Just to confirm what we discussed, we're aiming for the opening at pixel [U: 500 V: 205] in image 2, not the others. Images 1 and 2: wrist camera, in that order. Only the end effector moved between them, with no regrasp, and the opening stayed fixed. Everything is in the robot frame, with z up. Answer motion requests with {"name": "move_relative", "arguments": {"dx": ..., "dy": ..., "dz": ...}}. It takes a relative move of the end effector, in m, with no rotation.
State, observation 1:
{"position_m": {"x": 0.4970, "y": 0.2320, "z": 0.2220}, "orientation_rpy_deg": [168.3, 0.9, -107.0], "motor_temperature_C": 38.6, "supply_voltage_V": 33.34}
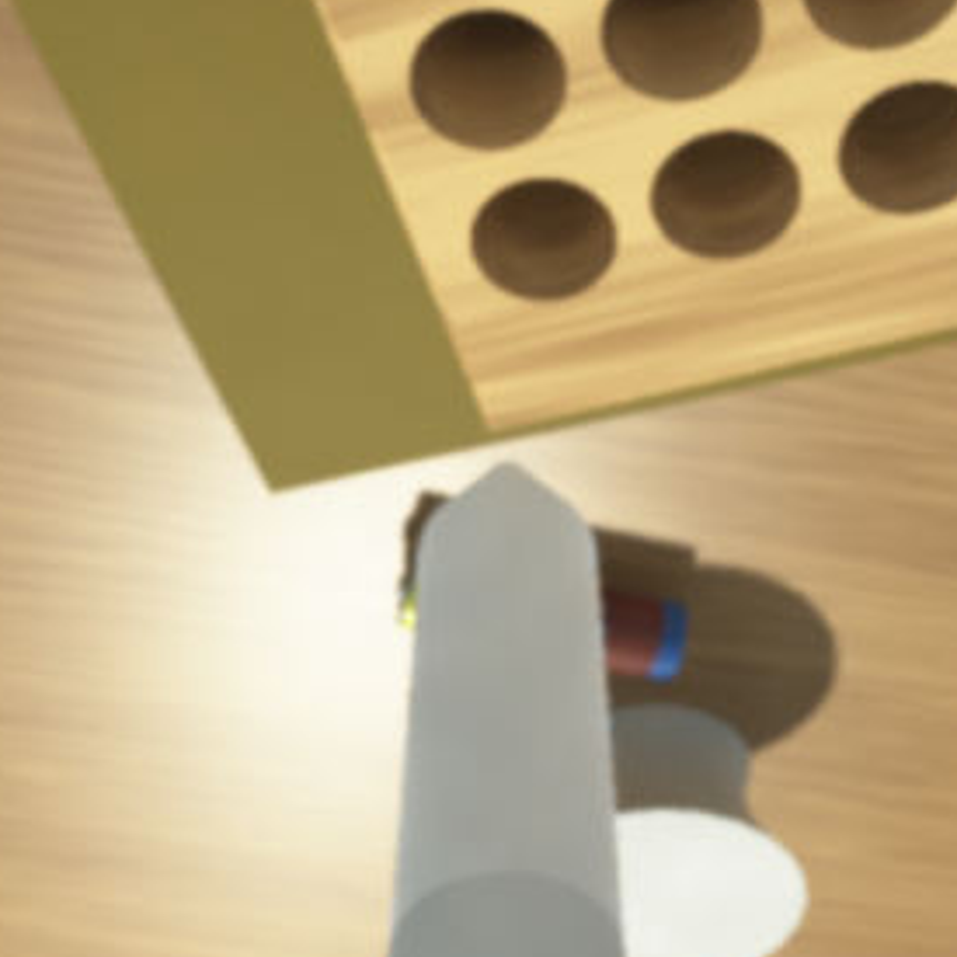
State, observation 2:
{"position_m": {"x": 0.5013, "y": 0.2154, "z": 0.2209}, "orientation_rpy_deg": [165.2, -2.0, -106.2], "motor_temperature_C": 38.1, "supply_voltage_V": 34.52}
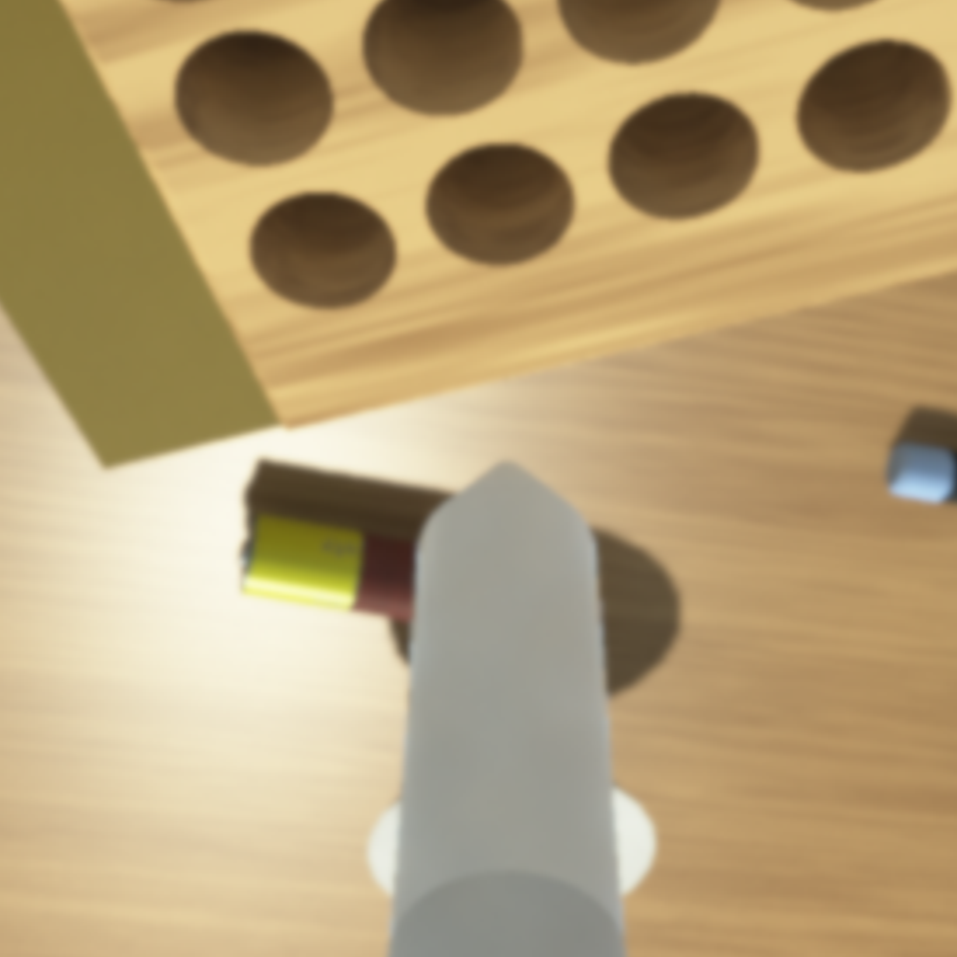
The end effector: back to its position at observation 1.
{"name": "move_relative", "arguments": {"dx": -0.0043, "dy": 0.0166, "dz": 0.0011}}
